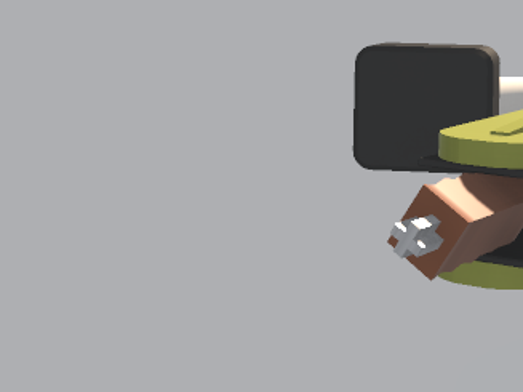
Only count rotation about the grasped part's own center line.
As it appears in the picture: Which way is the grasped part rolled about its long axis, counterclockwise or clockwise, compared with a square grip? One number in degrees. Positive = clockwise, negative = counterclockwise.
31.5
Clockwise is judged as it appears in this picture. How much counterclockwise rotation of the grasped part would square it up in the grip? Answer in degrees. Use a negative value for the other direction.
31.5
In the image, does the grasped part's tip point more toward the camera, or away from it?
Toward
